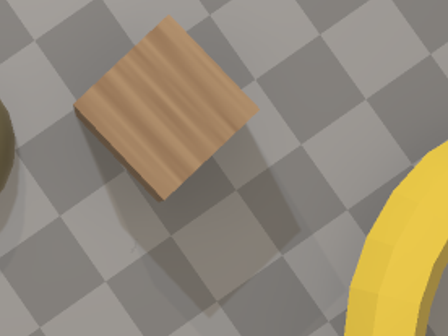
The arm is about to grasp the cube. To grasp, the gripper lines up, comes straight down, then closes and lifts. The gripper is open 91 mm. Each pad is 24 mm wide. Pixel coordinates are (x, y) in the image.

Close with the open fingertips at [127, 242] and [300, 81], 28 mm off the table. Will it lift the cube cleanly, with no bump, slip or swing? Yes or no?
Yes
